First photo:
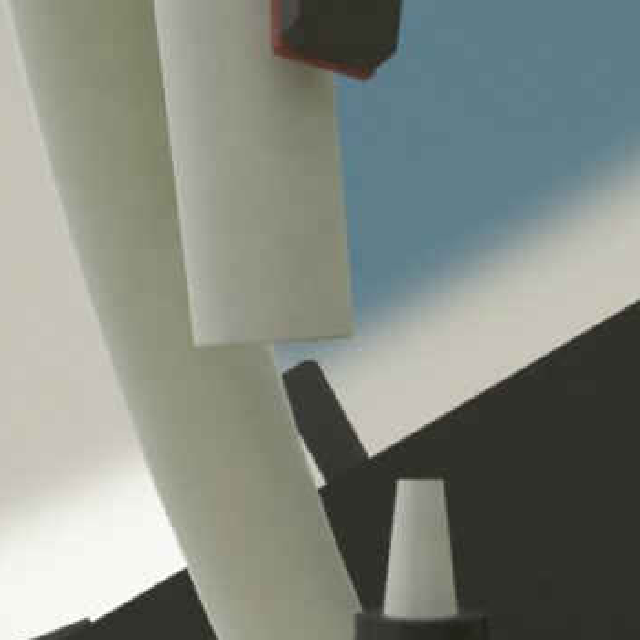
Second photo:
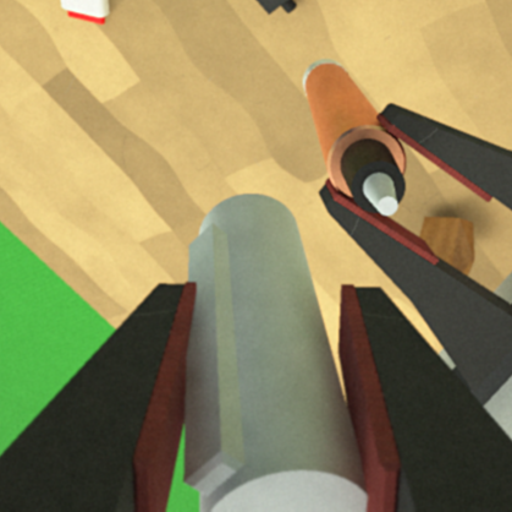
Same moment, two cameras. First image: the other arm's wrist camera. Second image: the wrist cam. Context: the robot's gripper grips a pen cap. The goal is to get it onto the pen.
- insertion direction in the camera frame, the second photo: [0.00, -0.25, 0.97]
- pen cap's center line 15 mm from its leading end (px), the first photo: (258, 165)
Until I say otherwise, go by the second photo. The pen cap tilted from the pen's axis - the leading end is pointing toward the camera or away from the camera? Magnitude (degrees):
11 deg toward
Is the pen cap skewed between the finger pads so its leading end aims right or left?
left
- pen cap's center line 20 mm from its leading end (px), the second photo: (261, 329)
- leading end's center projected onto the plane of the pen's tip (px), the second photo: (252, 206)
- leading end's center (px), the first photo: (275, 342)
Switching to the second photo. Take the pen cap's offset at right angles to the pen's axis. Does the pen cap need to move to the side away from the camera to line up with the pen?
Yes
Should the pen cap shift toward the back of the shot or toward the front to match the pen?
Toward the back
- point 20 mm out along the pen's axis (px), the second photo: (413, 257)
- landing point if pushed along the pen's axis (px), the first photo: (276, 486)
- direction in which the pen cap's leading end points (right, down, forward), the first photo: [0.07, 0.97, 0.22]
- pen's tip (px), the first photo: (420, 480)
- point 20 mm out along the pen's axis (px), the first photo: (420, 198)
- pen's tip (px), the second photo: (387, 206)
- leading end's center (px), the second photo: (249, 236)
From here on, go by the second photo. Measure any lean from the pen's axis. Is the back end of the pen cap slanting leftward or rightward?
It slants rightward.
